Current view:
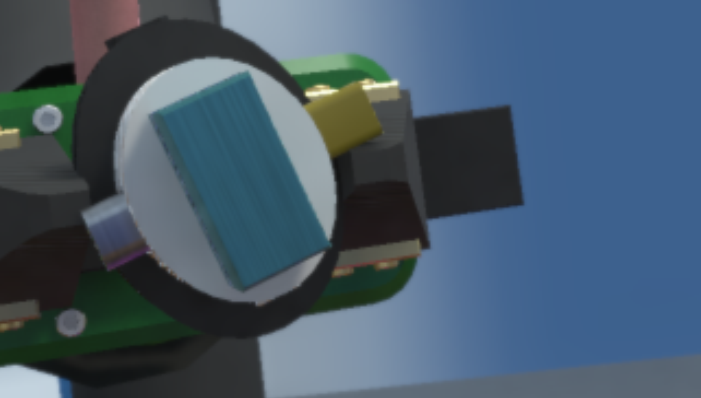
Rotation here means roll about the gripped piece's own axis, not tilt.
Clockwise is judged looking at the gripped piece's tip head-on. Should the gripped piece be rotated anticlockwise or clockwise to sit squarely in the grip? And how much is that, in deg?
clockwise, 18.2°
